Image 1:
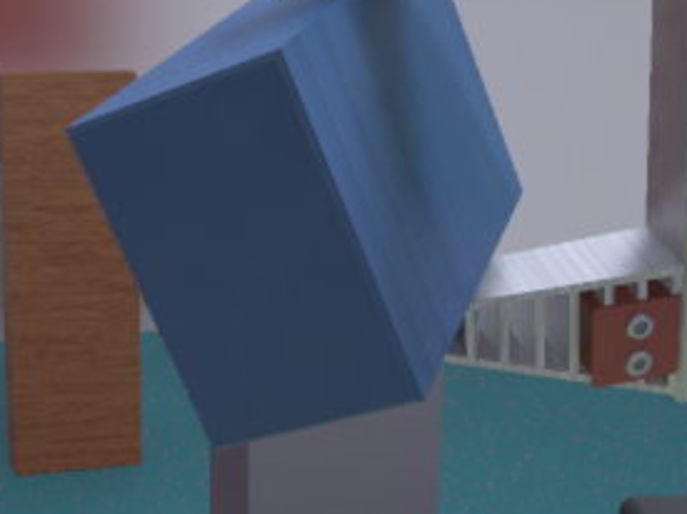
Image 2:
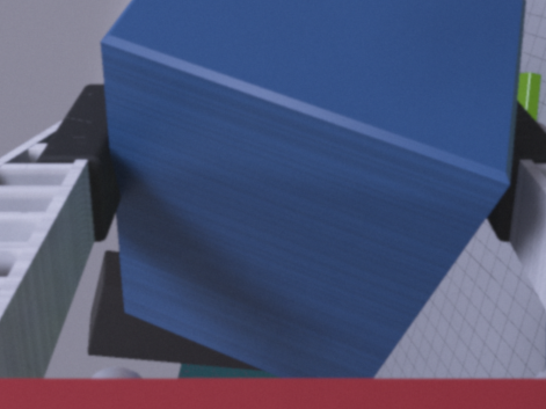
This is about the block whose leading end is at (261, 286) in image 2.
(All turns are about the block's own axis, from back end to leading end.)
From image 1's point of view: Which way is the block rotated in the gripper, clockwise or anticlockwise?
Anticlockwise
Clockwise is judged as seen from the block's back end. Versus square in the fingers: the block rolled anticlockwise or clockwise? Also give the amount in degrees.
Clockwise, 19°
